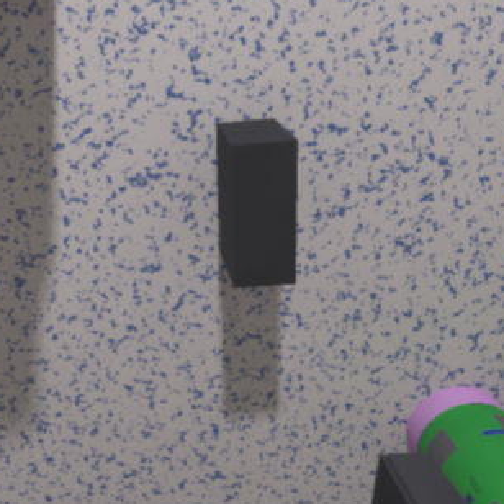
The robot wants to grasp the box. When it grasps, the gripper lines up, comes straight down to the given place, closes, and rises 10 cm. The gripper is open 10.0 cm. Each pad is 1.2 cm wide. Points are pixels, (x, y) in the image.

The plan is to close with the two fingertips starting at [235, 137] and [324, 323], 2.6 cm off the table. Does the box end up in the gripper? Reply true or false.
false
